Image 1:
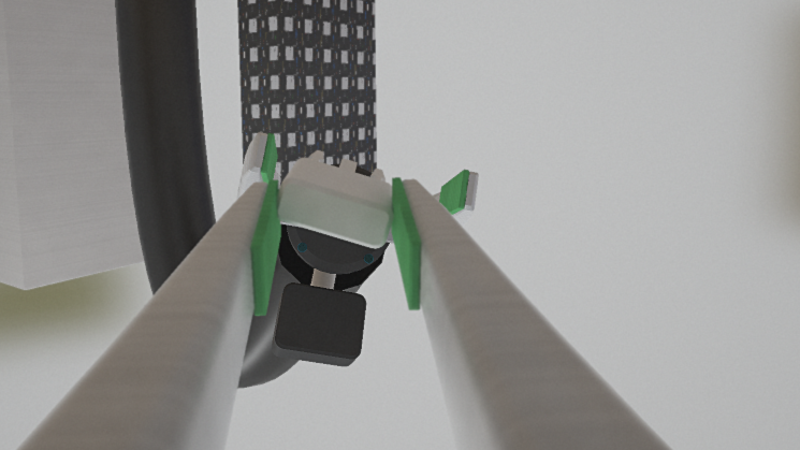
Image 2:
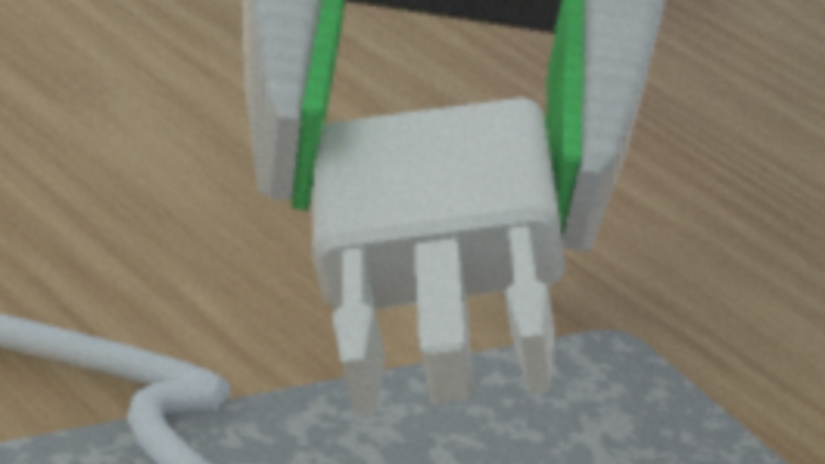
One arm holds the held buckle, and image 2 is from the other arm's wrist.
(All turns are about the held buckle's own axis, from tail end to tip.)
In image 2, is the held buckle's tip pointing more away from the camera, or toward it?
toward
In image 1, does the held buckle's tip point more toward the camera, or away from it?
away
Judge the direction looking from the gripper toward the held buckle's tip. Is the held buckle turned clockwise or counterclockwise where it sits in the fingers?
clockwise
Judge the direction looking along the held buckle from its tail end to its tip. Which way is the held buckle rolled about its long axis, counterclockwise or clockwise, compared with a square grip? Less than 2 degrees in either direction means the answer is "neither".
clockwise
